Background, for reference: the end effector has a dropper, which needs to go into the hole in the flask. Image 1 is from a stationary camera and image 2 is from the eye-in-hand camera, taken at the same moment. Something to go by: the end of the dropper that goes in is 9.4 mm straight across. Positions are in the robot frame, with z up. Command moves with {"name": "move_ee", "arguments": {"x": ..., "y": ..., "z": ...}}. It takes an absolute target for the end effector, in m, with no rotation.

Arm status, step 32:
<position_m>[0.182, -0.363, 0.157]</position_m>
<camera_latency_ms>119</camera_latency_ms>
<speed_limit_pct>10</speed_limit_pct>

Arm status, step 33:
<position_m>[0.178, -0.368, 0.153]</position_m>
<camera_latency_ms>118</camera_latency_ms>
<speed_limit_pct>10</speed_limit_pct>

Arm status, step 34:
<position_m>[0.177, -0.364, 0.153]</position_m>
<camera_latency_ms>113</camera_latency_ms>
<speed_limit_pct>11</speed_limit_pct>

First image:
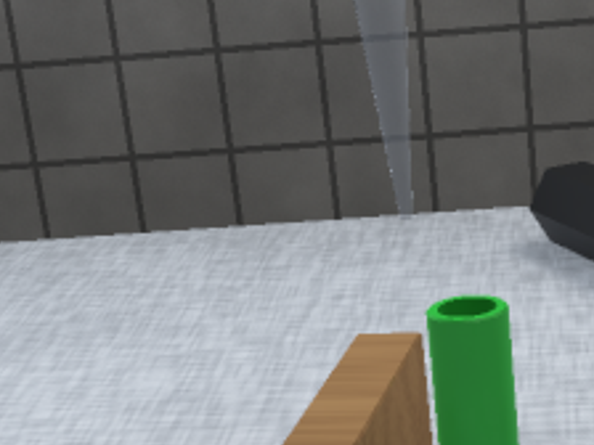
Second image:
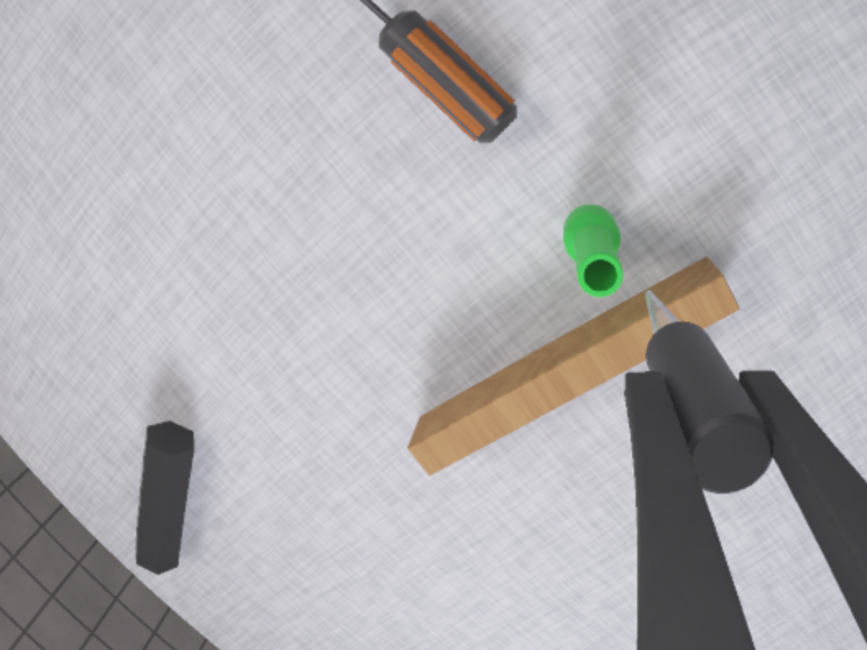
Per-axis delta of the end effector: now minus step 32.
[-0.005, -0.001, -0.004]
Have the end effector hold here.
{"name": "move_ee", "arguments": {"x": 0.177, "y": -0.364, "z": 0.153}}
